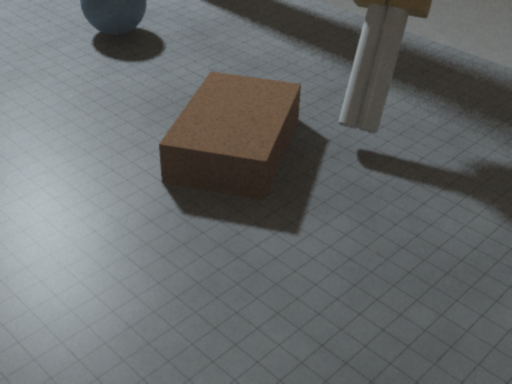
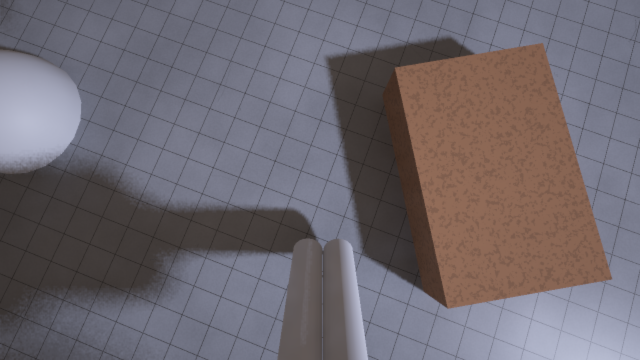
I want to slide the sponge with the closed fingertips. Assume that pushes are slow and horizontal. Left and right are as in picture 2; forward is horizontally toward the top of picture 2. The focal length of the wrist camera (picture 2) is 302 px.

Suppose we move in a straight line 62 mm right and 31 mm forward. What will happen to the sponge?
It slides along with almost no turn.

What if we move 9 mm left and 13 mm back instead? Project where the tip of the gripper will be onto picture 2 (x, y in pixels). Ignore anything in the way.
(303, 284)

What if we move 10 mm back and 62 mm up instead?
(322, 323)

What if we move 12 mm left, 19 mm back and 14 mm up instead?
(291, 308)
